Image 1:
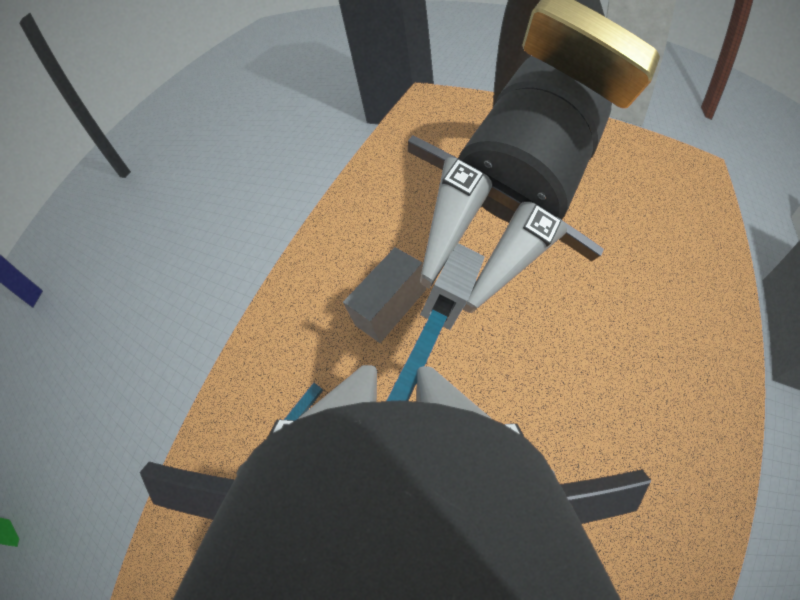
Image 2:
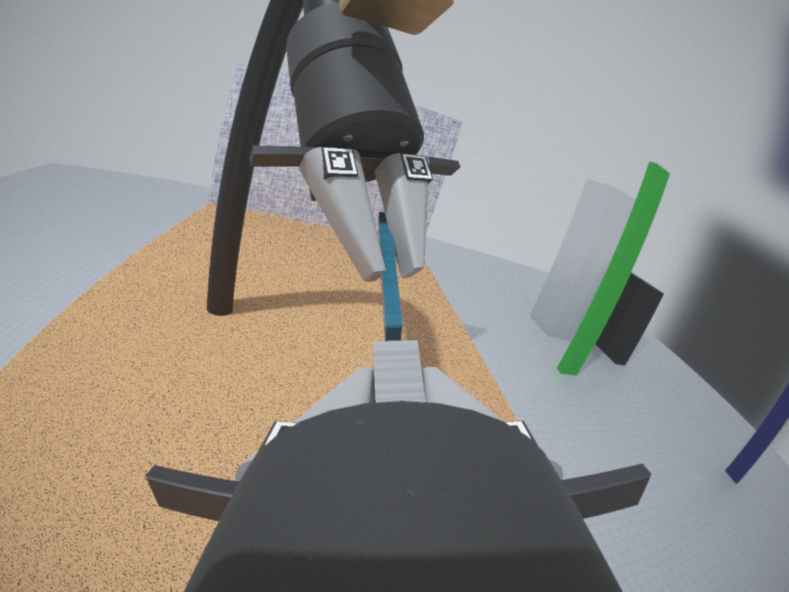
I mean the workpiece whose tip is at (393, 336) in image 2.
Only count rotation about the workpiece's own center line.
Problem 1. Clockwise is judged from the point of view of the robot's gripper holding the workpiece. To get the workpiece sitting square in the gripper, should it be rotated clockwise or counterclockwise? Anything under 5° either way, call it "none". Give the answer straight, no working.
counterclockwise
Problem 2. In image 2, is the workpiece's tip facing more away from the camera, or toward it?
toward
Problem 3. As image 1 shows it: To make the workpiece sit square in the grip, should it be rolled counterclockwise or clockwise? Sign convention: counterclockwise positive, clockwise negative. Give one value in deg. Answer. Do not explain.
14.9
